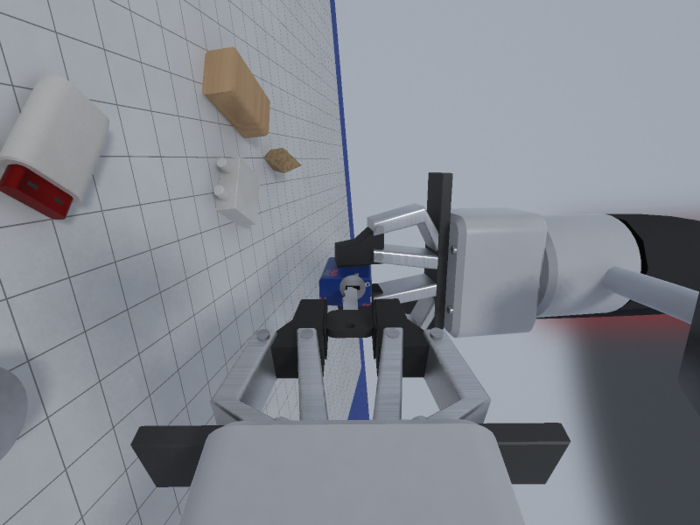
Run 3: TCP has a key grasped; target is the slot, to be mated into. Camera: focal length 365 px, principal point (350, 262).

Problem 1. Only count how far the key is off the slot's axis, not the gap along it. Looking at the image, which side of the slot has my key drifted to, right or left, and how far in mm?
Left, 1.4 mm

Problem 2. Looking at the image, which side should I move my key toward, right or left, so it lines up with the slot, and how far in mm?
Right, 1.4 mm

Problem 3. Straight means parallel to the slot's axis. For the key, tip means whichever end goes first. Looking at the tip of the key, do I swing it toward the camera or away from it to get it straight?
Away

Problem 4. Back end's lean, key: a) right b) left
a

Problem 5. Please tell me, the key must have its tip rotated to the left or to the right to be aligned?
To the right.
